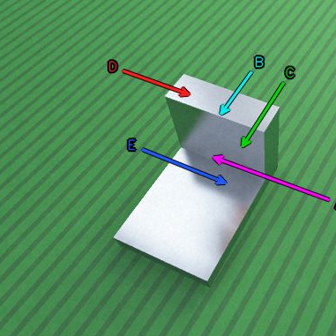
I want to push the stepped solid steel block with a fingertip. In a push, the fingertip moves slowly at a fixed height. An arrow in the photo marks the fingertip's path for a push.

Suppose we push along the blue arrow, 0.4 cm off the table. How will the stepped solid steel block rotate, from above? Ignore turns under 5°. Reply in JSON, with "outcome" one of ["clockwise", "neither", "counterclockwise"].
{"outcome": "neither"}
